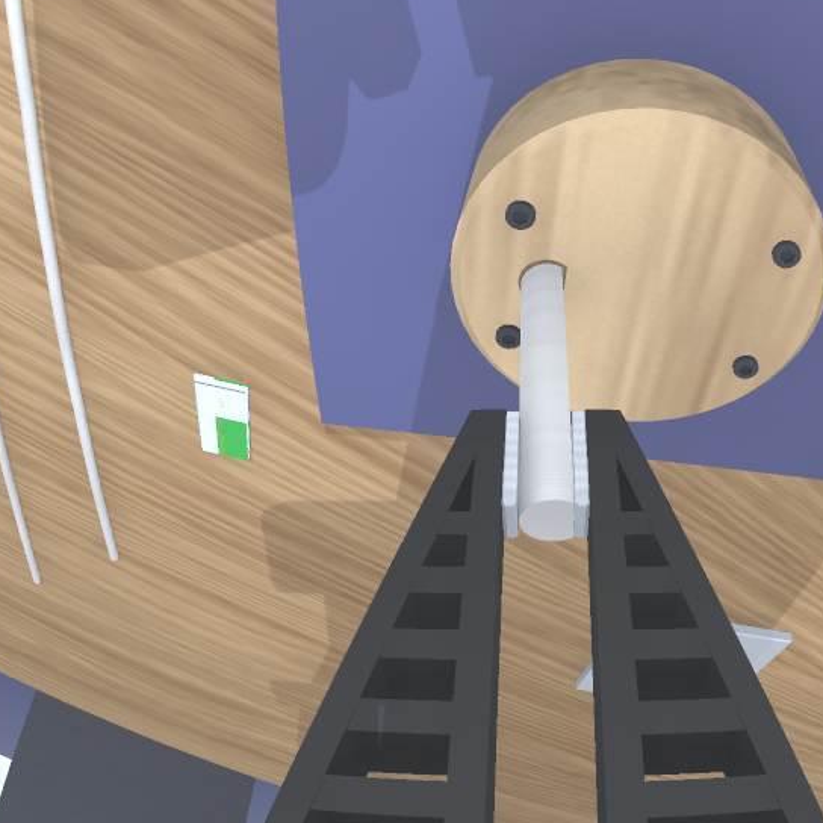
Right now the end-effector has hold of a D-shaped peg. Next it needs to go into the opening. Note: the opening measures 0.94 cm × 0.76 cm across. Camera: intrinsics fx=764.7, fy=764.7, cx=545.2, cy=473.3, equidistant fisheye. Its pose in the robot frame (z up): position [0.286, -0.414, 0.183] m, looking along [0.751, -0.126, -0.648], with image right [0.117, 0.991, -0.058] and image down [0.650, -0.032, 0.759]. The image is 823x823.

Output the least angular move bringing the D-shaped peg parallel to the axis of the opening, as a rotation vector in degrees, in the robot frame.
[4, -2, 0]
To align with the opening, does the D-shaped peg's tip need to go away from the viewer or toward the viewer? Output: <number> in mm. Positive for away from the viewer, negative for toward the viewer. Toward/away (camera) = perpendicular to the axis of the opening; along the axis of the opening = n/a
0
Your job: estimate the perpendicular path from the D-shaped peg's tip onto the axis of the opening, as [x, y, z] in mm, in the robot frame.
[0.0, 0.0, 0.0]
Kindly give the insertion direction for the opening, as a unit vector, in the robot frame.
[0.00, 0.00, -1.00]
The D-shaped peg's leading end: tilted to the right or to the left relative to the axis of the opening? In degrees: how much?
4° left
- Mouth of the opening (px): (546, 283)
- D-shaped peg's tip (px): (546, 284)
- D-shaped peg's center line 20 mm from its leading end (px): (549, 367)
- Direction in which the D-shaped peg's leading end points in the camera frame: [-0.02, -0.77, 0.63]
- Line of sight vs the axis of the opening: 35°
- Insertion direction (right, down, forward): [0.06, -0.76, 0.65]
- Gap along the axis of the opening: 0 mm
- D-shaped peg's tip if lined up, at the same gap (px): (546, 284)
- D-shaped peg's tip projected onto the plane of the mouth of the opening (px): (546, 283)
